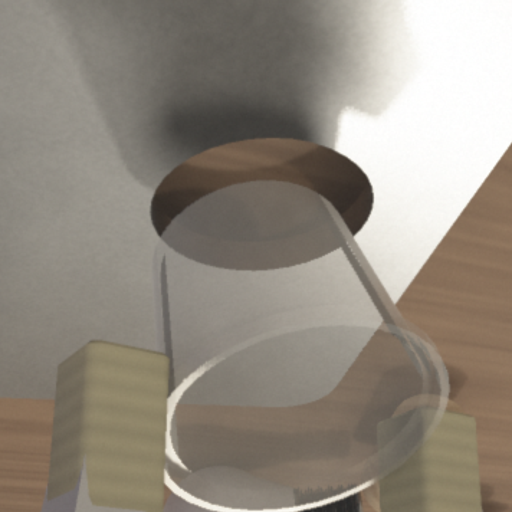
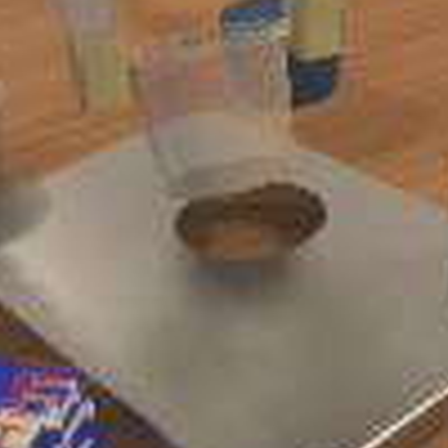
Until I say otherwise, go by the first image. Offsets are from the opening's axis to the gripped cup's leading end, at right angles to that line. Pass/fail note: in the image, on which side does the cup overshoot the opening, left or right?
Left
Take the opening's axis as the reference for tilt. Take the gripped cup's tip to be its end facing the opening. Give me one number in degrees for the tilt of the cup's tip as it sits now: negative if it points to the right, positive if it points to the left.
+9°
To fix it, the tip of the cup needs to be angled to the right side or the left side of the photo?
It needs to be angled to the right side.
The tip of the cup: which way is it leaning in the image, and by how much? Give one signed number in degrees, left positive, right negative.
9°
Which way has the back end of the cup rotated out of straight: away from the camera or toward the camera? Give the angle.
Toward the camera, 14°
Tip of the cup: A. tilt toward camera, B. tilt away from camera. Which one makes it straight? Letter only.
A
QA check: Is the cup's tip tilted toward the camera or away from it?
The tip is tilted 14° away from the camera.
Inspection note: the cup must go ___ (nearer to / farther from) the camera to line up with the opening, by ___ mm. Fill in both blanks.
Farther from, 3 mm
